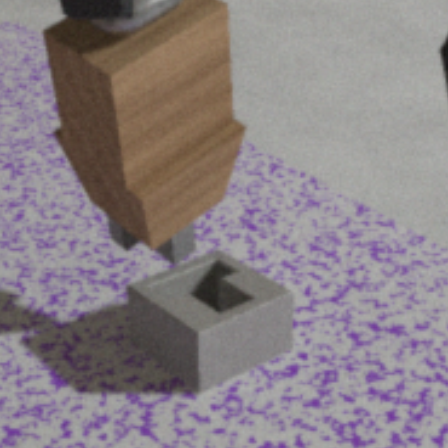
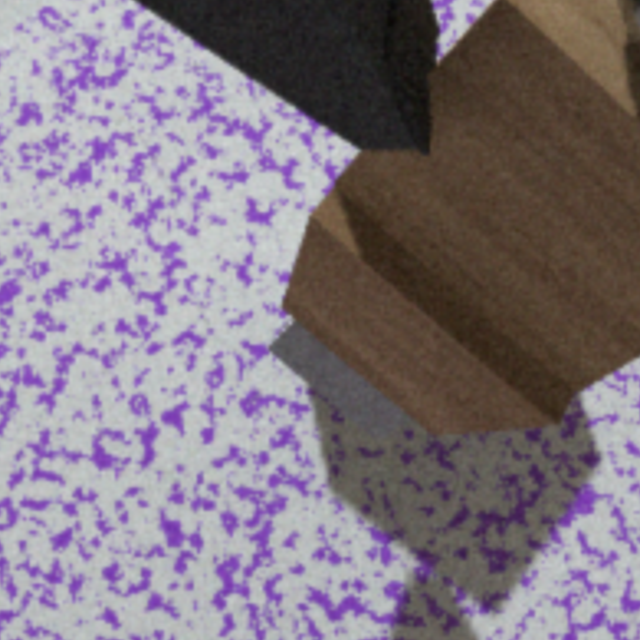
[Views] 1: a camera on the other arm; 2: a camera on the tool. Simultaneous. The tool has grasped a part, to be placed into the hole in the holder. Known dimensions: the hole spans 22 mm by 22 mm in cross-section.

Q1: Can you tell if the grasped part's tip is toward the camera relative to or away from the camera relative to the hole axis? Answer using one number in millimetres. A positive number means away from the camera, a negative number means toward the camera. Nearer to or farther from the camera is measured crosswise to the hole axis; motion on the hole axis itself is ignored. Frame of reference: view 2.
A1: -19.7

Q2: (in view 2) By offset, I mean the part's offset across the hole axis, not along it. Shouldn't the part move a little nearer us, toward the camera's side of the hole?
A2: No

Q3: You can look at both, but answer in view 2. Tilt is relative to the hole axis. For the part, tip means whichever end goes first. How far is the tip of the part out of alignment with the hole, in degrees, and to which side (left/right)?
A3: 18 degrees, left

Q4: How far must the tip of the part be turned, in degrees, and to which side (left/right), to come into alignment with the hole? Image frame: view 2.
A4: 18 degrees, right

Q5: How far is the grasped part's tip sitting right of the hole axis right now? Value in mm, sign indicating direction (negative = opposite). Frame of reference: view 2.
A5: -7.9

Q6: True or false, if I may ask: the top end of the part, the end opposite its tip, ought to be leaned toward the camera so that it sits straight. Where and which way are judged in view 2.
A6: True

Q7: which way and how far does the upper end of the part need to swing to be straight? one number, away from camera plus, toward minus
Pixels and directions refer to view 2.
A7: -10°
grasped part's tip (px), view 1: [161, 240]
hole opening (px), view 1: [209, 288]
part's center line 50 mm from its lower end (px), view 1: [144, 96]
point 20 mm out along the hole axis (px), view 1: [207, 217]
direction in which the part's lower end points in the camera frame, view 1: [0.12, 0.72, 0.68]
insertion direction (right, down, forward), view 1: [0.07, 0.92, 0.39]
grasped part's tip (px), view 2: [354, 348]
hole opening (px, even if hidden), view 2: [440, 258]
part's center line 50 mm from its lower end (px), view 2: [553, 178]
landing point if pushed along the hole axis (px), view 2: [351, 360]
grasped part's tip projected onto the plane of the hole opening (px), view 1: [162, 257]

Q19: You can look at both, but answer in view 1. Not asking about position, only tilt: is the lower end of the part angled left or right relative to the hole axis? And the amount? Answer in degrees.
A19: right, 2°

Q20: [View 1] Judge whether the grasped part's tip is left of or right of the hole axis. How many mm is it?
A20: left, 12.1 mm

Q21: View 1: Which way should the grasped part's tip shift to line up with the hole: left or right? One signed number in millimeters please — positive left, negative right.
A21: -12.1

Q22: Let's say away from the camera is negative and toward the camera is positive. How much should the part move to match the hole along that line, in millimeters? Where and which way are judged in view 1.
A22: +17.4 mm
